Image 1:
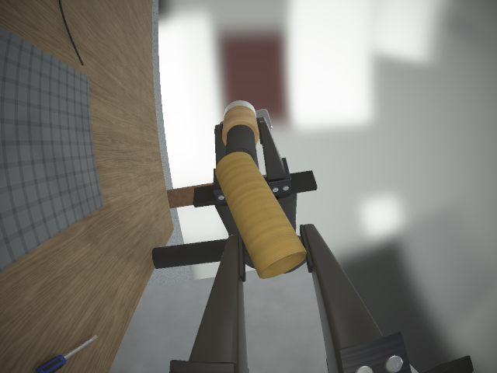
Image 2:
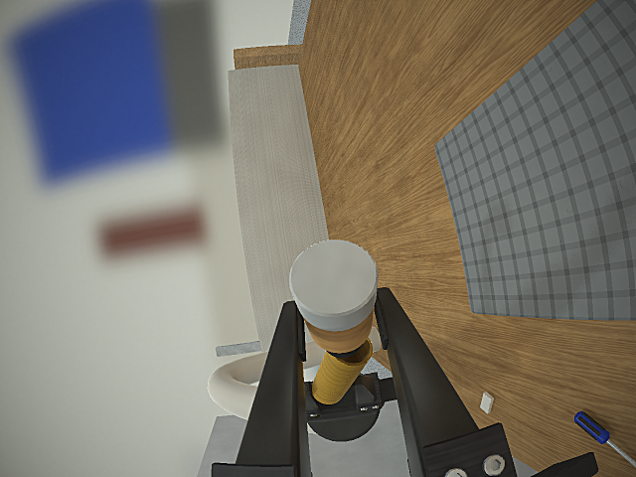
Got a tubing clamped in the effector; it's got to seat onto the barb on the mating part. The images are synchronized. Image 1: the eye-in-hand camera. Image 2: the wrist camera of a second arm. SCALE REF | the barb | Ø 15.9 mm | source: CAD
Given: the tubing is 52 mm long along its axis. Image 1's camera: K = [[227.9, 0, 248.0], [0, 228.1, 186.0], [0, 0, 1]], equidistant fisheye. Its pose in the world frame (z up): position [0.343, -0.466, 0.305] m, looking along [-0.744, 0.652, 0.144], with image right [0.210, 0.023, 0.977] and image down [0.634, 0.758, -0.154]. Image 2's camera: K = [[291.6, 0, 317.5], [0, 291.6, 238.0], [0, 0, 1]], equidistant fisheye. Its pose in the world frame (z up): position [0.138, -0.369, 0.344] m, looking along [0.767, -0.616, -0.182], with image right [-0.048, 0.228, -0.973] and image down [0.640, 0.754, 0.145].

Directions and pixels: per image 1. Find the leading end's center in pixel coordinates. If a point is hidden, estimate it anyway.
[234, 167]

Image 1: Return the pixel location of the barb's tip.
[241, 158]

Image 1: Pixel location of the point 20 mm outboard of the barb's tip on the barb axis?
[242, 185]

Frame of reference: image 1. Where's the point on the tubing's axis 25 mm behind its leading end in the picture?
[254, 207]

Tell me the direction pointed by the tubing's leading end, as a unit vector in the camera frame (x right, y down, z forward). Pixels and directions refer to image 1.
[-0.37, -0.71, 0.60]

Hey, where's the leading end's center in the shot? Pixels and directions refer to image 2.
[351, 346]

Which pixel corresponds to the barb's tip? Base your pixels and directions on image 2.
[342, 342]

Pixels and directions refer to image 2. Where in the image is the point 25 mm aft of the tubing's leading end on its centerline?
[338, 370]

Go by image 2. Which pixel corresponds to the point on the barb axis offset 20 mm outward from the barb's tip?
[344, 354]

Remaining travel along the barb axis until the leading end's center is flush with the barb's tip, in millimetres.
5 mm

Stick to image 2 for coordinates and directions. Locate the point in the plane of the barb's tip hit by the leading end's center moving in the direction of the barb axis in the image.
[351, 342]

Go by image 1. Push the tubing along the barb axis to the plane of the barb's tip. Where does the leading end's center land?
[234, 160]

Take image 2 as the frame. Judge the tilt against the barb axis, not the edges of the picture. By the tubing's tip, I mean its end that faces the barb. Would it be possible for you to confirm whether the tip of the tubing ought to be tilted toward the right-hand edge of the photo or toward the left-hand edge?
It ought to be tilted toward the left-hand edge.

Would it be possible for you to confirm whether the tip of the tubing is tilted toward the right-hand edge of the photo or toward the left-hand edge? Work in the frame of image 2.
It is tilted toward the right-hand edge.

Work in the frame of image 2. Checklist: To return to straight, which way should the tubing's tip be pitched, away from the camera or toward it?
The tip should be pitched 13° toward the camera.

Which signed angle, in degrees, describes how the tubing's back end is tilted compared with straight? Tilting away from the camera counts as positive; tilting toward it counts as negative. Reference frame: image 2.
-13°

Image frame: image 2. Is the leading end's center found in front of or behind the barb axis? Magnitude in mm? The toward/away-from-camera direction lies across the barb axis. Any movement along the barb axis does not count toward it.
0 mm
